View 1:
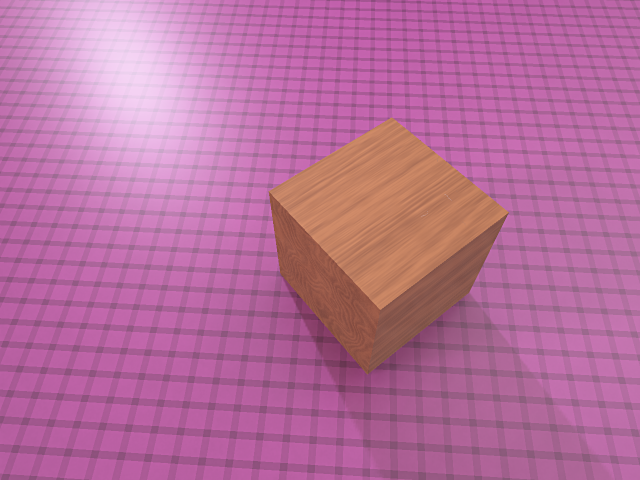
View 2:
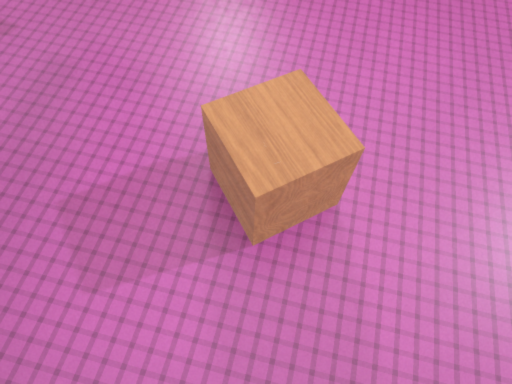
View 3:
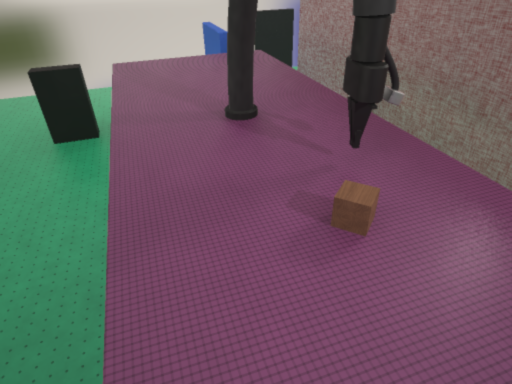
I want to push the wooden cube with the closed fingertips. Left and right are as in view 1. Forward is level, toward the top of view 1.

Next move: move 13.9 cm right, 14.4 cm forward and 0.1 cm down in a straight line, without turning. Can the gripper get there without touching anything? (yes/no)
no
